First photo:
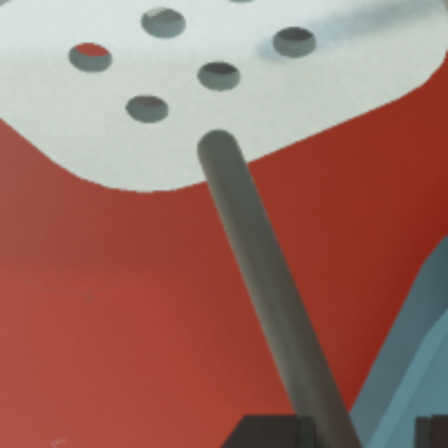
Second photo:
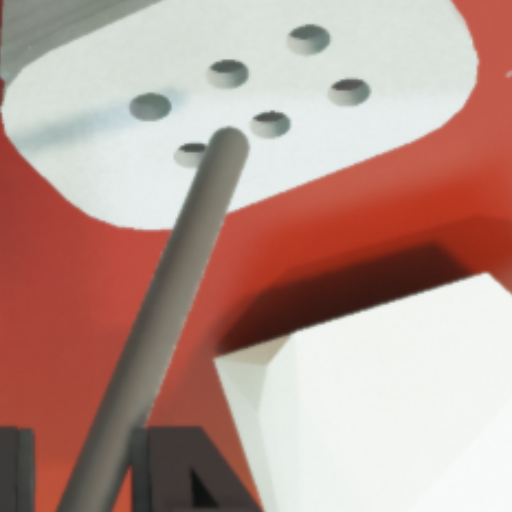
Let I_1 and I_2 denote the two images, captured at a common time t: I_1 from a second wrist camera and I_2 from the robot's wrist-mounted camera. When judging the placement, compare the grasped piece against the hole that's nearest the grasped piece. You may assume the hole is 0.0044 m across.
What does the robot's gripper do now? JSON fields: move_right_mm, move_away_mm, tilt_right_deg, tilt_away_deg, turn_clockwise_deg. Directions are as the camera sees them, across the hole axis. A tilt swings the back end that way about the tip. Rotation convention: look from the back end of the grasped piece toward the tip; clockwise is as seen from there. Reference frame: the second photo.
{"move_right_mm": -0.2, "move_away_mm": 0.0, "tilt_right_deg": 21, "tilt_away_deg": 3, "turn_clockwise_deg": 0}
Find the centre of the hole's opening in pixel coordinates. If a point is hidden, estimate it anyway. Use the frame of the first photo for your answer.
(219, 76)
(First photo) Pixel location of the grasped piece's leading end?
(211, 135)
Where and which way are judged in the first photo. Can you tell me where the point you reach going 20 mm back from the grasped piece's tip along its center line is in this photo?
(278, 305)
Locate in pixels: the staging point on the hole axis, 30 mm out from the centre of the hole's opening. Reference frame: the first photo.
(193, 344)
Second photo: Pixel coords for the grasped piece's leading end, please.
(234, 132)
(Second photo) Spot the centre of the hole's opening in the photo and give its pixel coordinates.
(227, 74)
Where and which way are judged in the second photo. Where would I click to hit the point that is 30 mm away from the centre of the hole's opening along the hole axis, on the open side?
(253, 338)
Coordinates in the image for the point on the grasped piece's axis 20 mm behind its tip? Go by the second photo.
(168, 299)
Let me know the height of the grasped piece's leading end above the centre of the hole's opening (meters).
0.0075
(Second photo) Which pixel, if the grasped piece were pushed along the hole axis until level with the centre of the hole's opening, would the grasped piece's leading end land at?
(229, 74)
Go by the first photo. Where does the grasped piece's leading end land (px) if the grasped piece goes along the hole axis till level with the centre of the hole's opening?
(217, 76)
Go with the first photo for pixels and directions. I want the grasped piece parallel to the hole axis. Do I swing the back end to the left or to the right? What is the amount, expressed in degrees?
20.9° left
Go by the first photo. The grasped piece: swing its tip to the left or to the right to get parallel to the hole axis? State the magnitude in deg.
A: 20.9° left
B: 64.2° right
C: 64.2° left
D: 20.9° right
D
